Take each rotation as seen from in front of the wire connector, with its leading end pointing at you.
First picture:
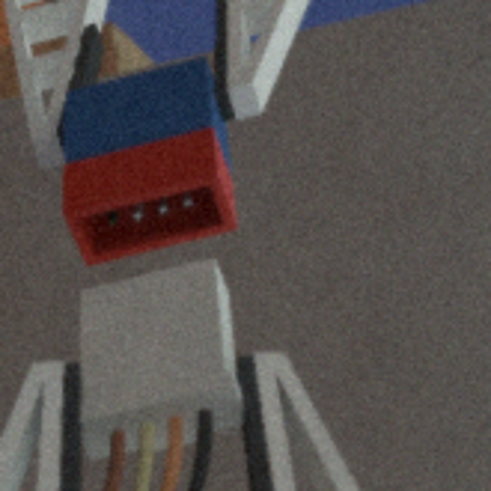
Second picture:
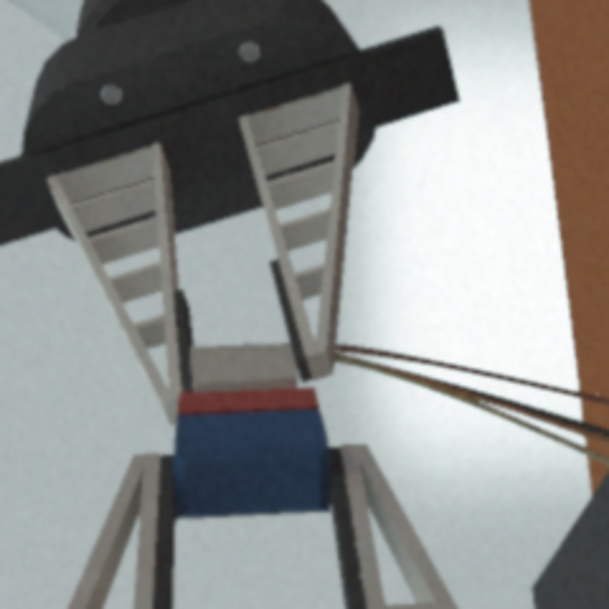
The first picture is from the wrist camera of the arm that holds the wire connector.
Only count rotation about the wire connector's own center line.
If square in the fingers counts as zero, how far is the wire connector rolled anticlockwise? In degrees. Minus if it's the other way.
-16
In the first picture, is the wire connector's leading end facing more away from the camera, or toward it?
Away
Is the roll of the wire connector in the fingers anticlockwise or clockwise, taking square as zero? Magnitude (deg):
16° clockwise
